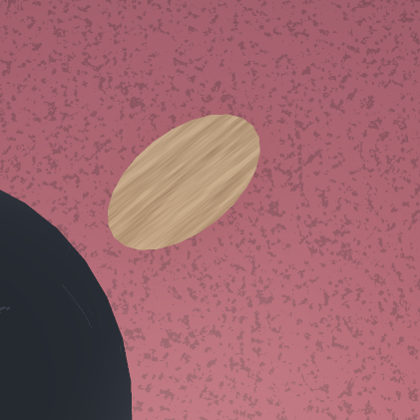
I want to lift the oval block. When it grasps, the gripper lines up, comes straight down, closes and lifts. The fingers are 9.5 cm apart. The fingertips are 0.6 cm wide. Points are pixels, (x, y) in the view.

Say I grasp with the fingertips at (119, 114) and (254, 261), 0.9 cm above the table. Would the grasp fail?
No
